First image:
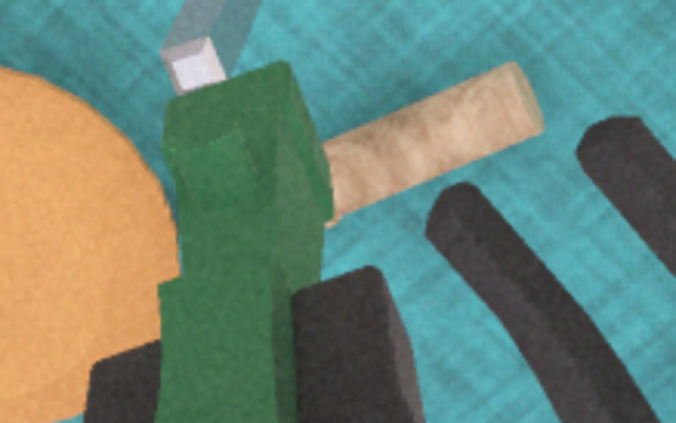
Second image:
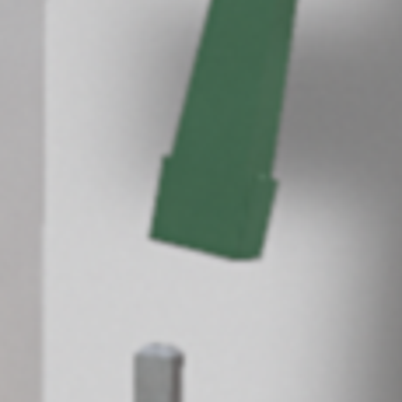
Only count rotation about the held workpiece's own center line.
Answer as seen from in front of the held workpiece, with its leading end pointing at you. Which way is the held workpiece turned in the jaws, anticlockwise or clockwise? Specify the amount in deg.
Anticlockwise, 1°
